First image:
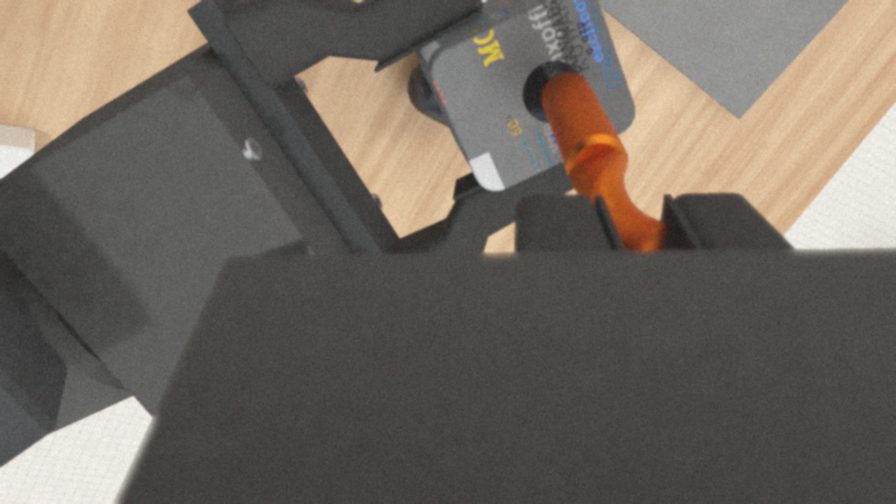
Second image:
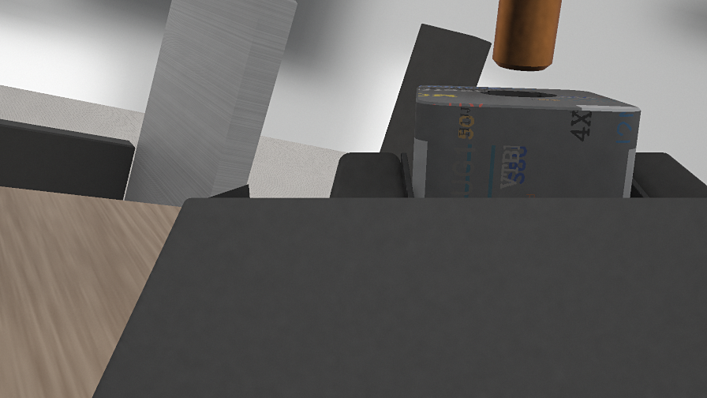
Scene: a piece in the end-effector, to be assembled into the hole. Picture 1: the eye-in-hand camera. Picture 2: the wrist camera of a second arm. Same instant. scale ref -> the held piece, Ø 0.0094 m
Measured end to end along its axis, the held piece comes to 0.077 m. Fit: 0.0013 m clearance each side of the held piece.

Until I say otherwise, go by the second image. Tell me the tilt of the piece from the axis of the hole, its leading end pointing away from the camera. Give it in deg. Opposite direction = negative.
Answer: 9

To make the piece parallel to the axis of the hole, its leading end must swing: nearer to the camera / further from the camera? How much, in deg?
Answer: nearer, 9 deg

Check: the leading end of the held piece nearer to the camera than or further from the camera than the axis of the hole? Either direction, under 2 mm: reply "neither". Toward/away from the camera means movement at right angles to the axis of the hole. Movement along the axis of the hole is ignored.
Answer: neither

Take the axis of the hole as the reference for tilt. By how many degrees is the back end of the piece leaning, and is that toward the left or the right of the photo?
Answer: 3°, toward the right.

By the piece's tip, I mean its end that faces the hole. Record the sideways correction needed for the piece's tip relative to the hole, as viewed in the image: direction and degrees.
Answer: Right, 3°
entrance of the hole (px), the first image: (553, 92)
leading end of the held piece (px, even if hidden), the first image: (566, 95)
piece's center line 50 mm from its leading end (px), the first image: (618, 210)
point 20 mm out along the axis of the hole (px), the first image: (584, 117)
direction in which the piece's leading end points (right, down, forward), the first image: [-0.01, -0.47, 0.88]
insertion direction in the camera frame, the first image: [-0.15, -0.39, 0.91]
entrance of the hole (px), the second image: (518, 93)
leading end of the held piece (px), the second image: (521, 66)
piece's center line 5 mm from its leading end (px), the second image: (525, 34)
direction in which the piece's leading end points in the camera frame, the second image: [-0.04, 0.92, 0.39]
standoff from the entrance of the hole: 4 mm
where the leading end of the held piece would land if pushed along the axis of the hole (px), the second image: (518, 93)
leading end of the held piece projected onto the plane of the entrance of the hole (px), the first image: (560, 90)

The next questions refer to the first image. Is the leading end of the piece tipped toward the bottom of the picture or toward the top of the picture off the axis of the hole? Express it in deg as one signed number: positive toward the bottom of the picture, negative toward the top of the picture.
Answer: -5
